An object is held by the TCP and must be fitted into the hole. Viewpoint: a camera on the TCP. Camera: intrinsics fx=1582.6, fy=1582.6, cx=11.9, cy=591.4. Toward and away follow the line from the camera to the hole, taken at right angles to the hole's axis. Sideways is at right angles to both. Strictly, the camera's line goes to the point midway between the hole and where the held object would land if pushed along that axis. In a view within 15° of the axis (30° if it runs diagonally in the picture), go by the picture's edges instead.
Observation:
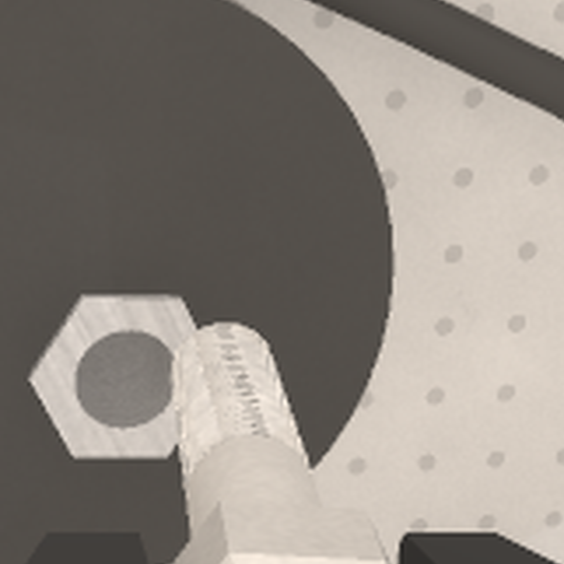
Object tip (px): (221, 372)
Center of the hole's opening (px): (126, 380)
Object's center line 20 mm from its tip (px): (238, 443)
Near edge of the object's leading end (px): (201, 327)
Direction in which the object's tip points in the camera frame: [0.05, -0.42, 0.90]
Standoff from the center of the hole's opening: 18.2 mm
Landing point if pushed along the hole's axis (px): (185, 309)
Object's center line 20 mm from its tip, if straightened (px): (271, 458)
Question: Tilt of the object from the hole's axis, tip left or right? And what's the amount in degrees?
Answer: 5.5° right
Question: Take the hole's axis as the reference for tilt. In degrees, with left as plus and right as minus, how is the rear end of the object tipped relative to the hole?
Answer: +5.5°
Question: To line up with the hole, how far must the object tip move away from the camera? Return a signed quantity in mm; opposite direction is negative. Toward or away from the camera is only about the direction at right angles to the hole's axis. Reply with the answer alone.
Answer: 4.1
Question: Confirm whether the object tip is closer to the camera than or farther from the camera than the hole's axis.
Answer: Closer
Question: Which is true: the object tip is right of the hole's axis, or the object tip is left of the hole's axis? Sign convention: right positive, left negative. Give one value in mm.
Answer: 8.8
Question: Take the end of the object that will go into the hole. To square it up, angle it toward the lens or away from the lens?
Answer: Toward the lens
